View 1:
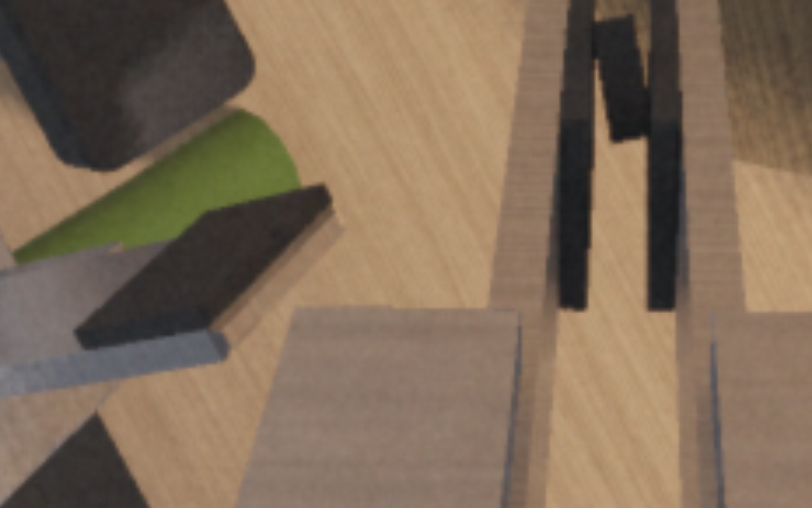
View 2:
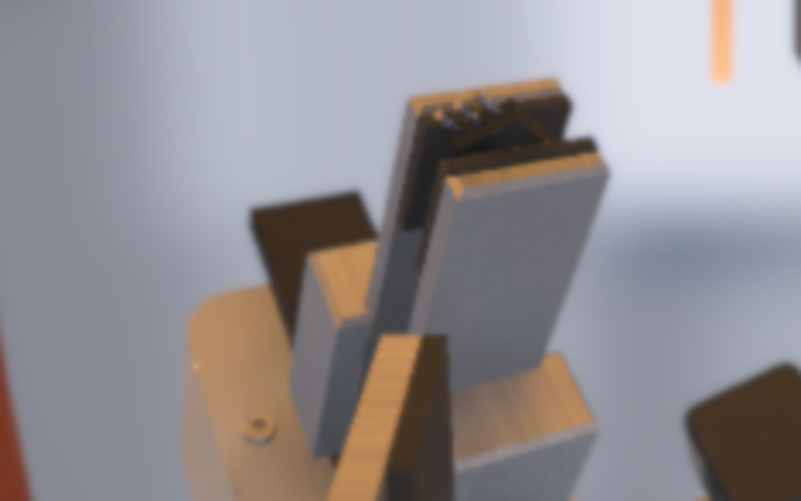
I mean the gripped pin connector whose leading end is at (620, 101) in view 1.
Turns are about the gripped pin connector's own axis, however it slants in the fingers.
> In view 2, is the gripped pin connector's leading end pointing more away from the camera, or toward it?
toward
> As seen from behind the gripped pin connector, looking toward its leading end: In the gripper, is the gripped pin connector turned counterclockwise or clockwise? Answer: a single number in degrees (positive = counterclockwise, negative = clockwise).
11.7
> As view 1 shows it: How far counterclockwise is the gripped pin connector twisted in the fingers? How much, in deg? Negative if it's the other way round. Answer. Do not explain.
11.7
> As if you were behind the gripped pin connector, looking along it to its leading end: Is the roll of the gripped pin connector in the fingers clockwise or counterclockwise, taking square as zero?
counterclockwise
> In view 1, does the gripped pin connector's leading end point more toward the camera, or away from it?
away
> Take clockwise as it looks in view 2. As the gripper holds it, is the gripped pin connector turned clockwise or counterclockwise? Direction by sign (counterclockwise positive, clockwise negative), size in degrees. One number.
-11.7
